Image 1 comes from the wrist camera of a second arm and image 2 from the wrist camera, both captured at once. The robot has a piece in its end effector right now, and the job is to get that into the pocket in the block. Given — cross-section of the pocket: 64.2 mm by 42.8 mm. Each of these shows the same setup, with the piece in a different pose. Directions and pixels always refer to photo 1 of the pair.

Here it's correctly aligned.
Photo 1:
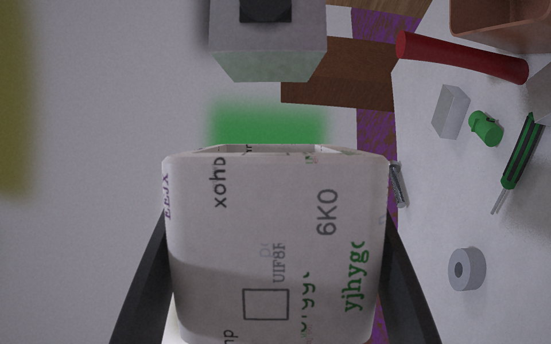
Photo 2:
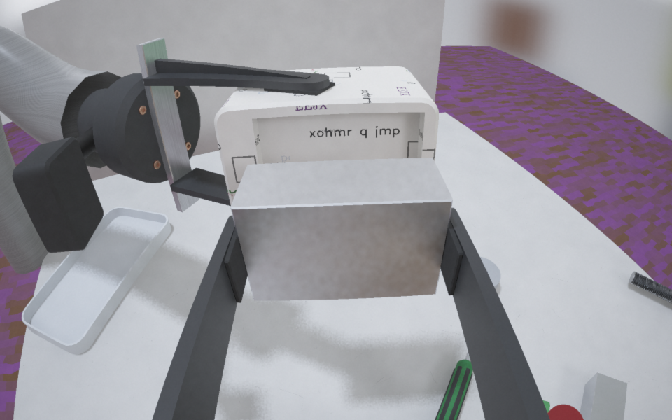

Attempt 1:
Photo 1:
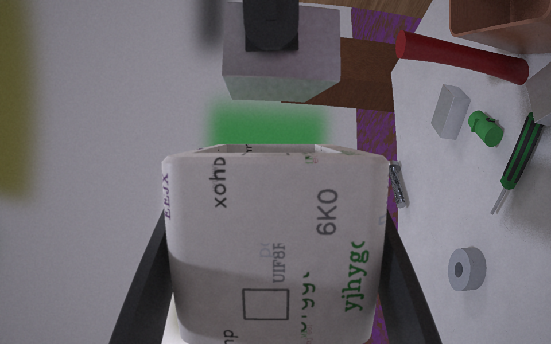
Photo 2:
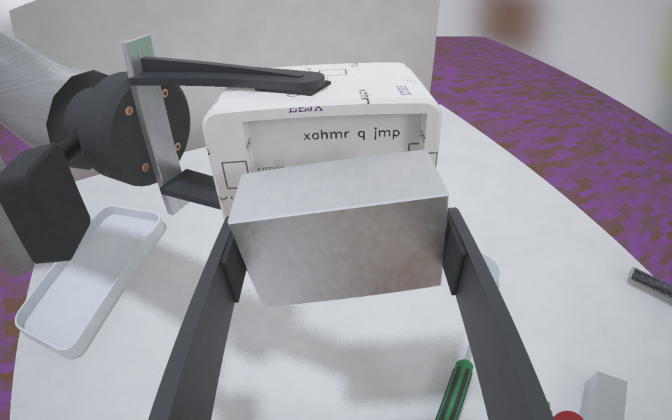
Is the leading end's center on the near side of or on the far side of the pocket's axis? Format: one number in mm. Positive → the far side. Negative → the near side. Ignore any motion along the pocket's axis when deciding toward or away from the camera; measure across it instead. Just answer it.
0.5
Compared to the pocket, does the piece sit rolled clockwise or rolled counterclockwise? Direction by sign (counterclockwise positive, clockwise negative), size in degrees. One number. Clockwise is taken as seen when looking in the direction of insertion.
5
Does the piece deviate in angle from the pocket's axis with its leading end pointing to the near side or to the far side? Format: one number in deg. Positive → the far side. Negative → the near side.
-1
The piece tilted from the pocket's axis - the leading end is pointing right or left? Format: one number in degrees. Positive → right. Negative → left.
-1
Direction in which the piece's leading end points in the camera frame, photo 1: [-0.03, 0.99, 0.11]
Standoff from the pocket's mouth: 20.9 mm

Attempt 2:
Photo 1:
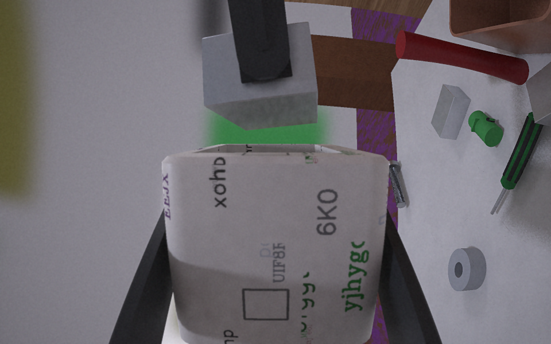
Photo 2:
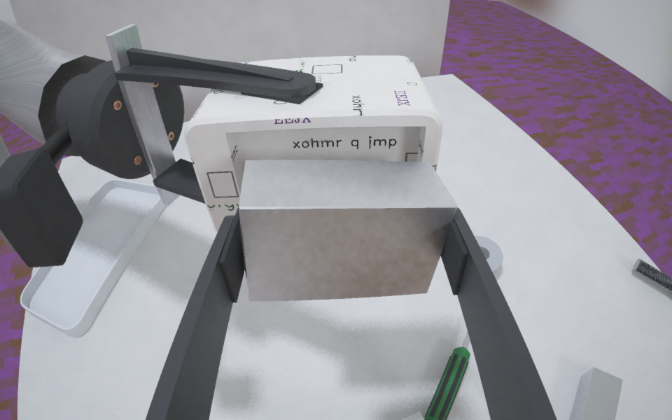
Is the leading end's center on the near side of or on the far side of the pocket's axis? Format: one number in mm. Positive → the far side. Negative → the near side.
2.9
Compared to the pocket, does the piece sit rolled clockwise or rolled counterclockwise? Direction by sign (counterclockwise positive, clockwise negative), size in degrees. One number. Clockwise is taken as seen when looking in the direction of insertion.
-7
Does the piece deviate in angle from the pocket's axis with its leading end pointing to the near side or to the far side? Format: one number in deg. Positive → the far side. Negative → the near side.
-8
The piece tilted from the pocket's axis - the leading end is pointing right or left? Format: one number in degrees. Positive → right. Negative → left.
5
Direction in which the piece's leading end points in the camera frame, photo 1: [0.09, 1.00, -0.01]
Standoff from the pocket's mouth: 11.9 mm
